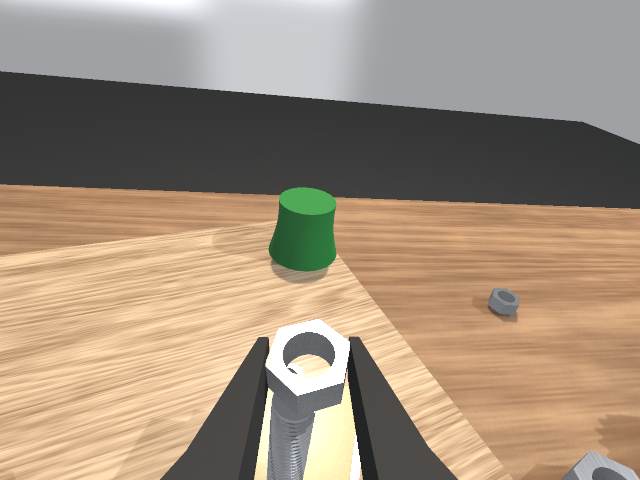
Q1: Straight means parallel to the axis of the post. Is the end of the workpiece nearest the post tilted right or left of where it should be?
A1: right
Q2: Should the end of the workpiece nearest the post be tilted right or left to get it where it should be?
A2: left
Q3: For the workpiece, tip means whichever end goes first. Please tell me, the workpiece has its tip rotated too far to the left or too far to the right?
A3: Too far to the right.
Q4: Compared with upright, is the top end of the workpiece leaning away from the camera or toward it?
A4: toward
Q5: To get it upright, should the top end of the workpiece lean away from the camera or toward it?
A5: away
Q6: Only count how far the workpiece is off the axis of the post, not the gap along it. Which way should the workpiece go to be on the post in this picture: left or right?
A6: left
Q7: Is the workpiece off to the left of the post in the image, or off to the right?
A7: It's off to the right.
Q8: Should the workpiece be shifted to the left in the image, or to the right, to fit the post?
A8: It should be shifted to the left.
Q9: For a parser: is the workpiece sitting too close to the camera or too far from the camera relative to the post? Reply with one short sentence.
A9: It is too far from the camera.
